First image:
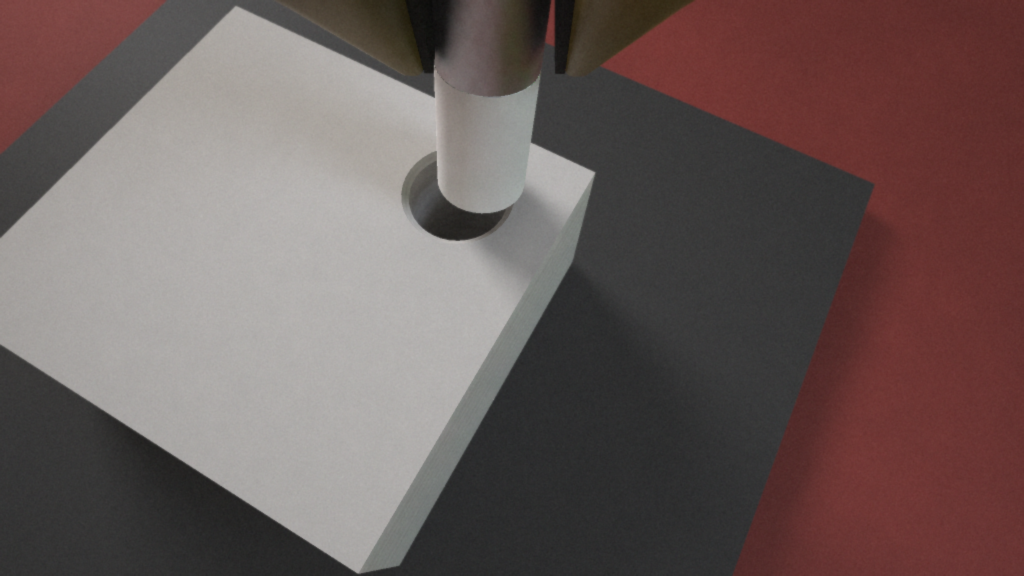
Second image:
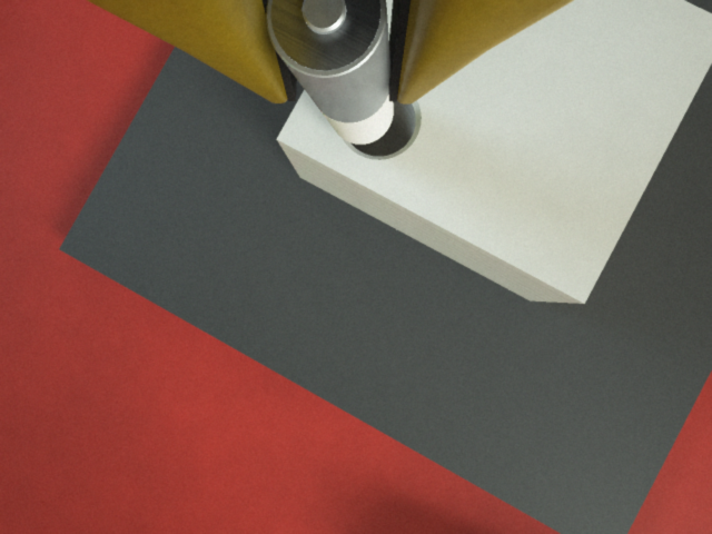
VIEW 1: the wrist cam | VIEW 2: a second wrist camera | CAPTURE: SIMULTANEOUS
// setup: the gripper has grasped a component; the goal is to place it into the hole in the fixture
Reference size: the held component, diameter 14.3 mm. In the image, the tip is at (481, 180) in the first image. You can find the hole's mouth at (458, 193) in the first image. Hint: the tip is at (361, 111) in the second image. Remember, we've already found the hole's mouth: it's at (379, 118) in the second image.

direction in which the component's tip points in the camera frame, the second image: [0.09, -0.10, 0.99]
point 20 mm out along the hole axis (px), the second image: (380, 78)
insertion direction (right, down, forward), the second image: [0.03, 0.06, 1.00]
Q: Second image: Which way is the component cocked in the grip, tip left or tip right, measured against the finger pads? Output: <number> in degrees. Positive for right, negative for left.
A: 5
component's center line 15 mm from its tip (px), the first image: (485, 110)
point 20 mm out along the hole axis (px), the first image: (449, 116)
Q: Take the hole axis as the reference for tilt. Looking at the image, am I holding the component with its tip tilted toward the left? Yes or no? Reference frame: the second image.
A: No
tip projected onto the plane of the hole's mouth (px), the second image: (361, 118)
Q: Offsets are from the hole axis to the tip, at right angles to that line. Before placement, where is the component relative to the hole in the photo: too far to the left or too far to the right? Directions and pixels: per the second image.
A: It's too far to the left.
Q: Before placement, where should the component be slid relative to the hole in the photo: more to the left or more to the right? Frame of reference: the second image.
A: It should be slid more to the right.
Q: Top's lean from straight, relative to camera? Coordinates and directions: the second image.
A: 9° toward the camera.
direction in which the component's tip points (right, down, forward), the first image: [-0.08, 0.53, 0.84]
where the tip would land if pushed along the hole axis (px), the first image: (481, 193)
